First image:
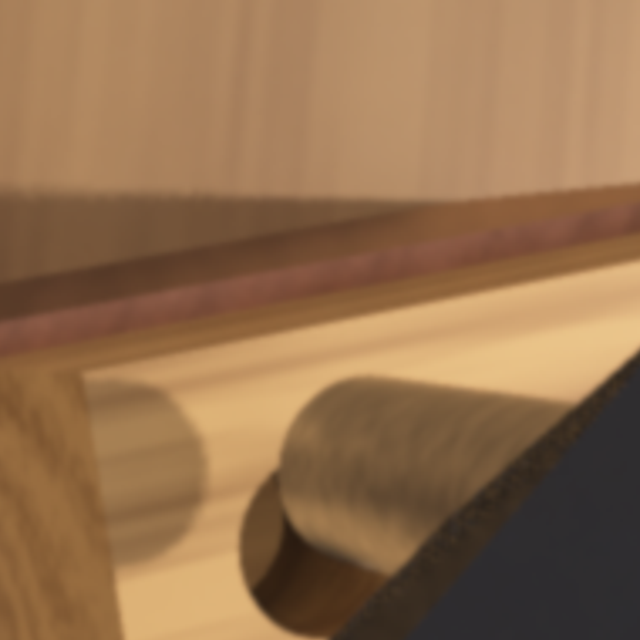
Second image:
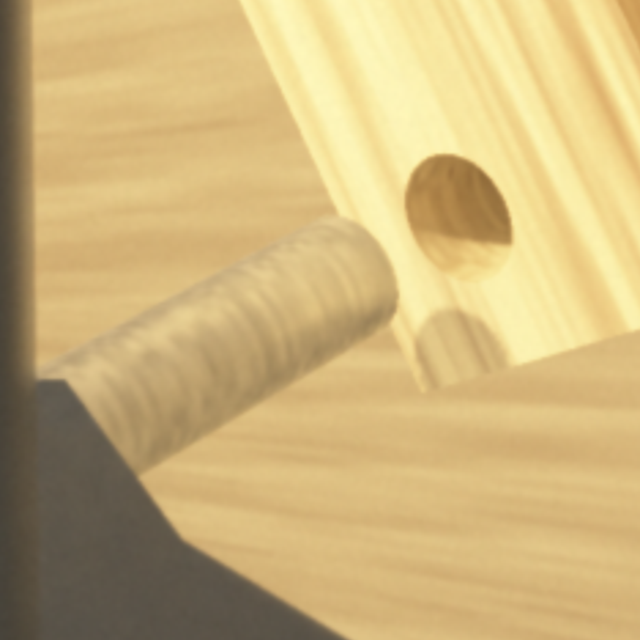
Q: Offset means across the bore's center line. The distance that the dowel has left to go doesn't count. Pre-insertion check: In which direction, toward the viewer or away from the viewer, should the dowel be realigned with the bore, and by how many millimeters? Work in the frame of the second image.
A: Toward the viewer, 4 mm

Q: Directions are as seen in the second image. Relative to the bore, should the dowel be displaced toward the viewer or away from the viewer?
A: Toward the viewer

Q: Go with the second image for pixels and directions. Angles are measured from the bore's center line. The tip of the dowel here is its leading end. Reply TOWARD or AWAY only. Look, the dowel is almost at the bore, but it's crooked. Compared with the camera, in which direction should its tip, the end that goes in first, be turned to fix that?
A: TOWARD

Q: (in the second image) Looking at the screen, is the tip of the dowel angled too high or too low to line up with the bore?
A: Too high

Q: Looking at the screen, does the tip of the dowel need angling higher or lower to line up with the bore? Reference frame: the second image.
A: Lower

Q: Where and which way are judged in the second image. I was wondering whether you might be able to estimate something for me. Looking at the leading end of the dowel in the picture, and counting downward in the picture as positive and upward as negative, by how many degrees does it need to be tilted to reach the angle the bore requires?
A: +1.9°
